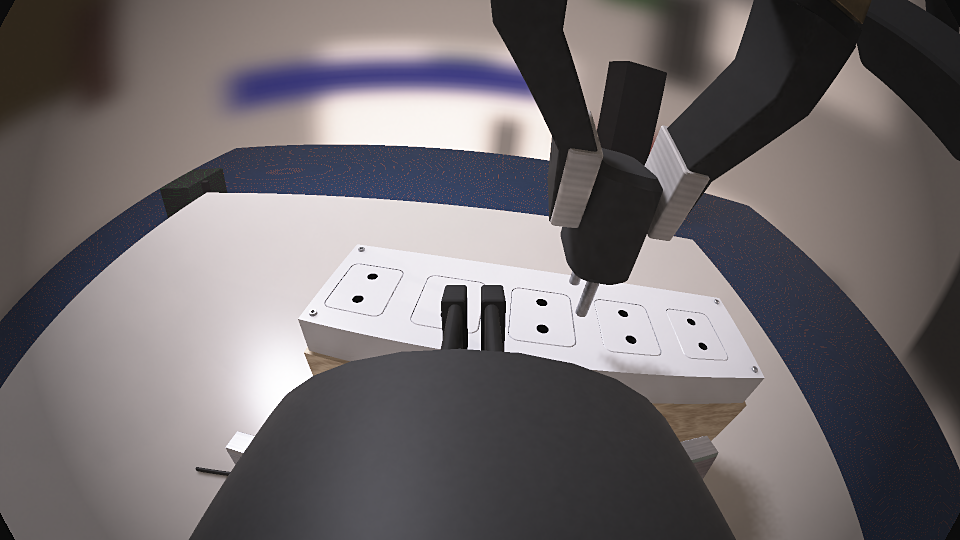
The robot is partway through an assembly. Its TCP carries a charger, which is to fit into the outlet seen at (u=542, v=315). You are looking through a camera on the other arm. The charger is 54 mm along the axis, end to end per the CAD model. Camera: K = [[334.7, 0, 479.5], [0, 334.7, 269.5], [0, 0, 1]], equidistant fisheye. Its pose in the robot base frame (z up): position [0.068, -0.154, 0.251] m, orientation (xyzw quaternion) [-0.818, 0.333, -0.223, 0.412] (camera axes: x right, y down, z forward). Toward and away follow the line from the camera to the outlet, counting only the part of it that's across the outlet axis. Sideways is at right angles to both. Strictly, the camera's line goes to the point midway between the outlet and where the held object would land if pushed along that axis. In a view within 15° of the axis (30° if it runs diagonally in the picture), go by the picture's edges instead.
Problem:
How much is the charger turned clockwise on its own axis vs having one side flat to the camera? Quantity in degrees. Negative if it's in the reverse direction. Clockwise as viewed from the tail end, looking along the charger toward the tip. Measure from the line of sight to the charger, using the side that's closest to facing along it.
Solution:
-20.6
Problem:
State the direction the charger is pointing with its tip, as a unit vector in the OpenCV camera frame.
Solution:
[-0.13, 0.82, 0.56]
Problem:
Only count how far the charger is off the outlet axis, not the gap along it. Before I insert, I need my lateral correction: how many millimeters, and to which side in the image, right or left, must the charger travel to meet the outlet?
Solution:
12.0 mm, left
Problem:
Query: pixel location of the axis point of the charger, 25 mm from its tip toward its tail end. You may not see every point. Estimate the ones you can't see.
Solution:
(597, 241)
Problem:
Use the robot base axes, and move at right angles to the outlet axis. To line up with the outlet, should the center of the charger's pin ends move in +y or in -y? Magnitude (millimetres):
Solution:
17.2 mm +y
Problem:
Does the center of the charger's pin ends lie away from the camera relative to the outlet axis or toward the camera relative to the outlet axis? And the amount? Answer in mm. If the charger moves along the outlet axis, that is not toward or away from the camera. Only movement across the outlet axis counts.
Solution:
16.4 mm toward
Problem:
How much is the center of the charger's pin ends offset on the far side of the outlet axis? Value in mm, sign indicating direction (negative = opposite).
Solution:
-16.4
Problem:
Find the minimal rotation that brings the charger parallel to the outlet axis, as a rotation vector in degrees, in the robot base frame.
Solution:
[-2, -1, 0]
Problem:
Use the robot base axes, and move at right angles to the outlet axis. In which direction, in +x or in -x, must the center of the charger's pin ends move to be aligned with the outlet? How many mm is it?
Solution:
10.8 mm +x
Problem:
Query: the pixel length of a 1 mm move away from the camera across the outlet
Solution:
1.4
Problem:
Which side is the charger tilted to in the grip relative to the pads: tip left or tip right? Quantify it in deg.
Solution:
4.2 degrees left
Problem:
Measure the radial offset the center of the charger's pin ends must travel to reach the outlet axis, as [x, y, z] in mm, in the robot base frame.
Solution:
[10.8, 17.2, 0.0]
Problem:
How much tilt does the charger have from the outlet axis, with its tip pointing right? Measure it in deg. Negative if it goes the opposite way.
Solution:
-2.2
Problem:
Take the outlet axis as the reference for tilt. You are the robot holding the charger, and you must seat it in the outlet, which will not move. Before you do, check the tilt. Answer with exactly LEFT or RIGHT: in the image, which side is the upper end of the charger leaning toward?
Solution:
RIGHT
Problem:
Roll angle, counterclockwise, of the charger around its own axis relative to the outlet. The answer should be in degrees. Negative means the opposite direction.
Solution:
1.8
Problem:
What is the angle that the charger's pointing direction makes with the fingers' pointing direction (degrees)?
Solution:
22.8
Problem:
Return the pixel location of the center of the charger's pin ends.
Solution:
(576, 297)
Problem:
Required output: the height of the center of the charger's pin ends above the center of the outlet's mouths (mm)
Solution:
26.8
